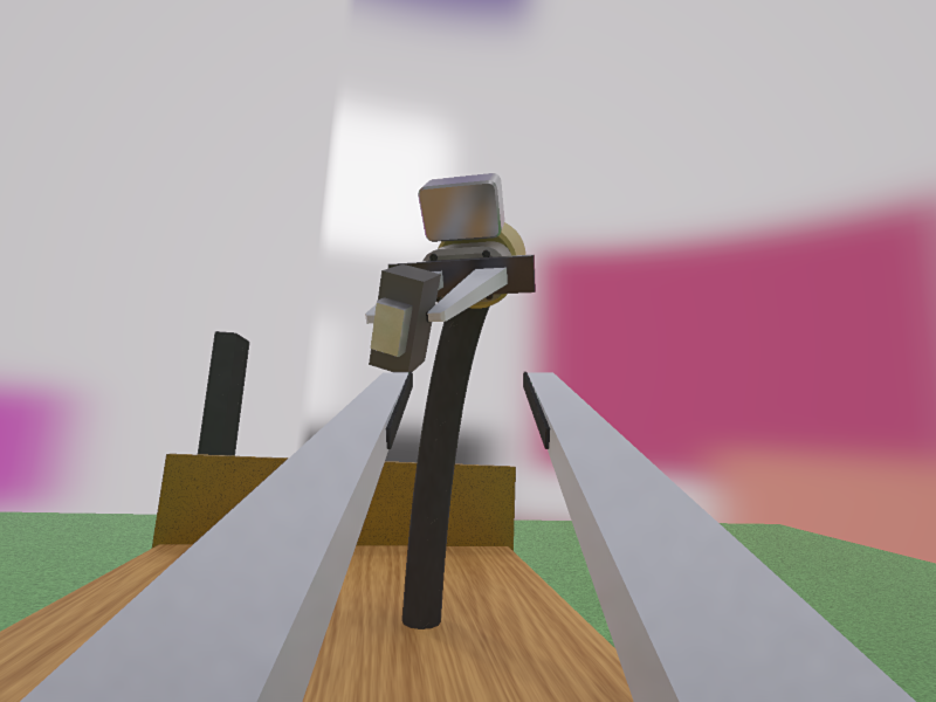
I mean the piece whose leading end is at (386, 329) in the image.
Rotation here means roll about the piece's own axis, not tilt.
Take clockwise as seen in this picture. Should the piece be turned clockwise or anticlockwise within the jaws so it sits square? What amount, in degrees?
17° anticlockwise

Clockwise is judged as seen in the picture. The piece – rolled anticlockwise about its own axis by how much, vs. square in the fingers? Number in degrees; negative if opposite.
-17

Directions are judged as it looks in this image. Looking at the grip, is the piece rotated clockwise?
yes

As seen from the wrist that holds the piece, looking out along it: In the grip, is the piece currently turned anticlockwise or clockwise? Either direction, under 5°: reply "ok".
anticlockwise
